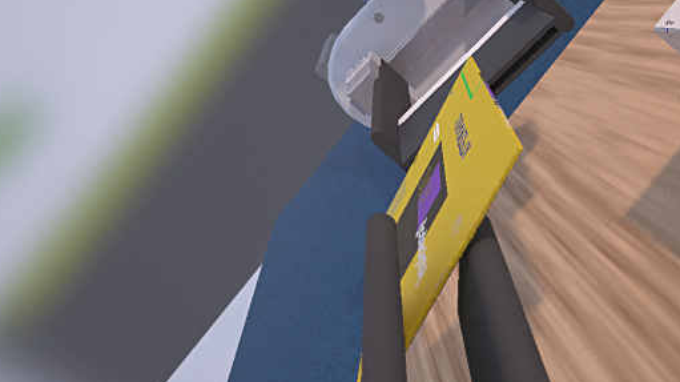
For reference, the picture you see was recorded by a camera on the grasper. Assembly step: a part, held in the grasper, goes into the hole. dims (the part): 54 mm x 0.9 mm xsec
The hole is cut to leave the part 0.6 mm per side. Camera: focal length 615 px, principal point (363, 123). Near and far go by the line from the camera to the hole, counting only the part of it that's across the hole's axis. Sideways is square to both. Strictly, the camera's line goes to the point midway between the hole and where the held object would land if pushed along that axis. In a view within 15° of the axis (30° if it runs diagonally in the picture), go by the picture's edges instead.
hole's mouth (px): (481, 99)
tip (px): (425, 142)
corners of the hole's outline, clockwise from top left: (409, 162), (553, 25), (558, 31), (414, 167)
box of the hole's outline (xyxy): [409, 25, 558, 167]
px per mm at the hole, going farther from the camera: 3.4
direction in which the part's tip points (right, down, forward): [0.09, -0.25, 0.96]
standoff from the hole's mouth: 4.0 mm
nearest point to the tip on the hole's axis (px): (483, 103)
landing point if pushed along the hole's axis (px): (424, 138)
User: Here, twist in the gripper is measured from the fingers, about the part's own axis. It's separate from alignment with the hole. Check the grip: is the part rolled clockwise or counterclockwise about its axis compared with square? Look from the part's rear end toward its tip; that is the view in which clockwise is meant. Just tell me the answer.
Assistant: clockwise
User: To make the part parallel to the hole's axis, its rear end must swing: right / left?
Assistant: right
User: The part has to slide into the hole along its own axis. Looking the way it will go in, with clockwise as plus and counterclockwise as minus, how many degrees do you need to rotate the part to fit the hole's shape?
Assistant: +18°
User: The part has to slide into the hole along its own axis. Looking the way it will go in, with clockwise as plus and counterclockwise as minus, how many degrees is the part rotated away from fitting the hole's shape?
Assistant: -18°
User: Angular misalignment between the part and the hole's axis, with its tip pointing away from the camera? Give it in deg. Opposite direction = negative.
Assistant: 4
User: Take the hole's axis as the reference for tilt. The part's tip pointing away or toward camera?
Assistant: away
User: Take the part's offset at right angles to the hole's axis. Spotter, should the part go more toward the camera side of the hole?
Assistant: Yes
